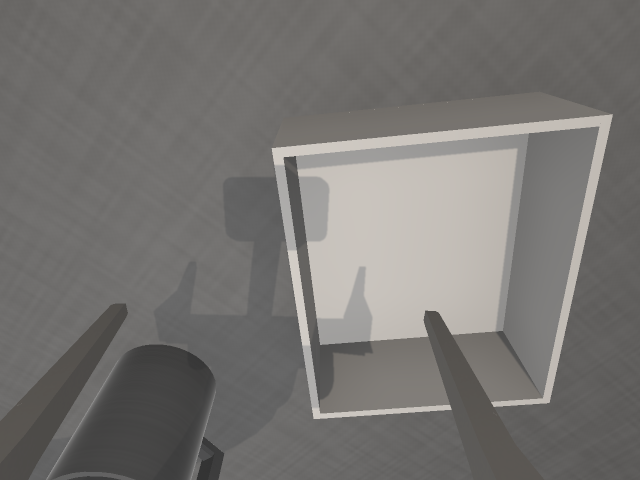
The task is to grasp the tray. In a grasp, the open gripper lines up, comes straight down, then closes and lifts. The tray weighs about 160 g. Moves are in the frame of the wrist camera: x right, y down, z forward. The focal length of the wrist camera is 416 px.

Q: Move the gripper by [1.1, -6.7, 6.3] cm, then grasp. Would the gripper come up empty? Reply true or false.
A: false
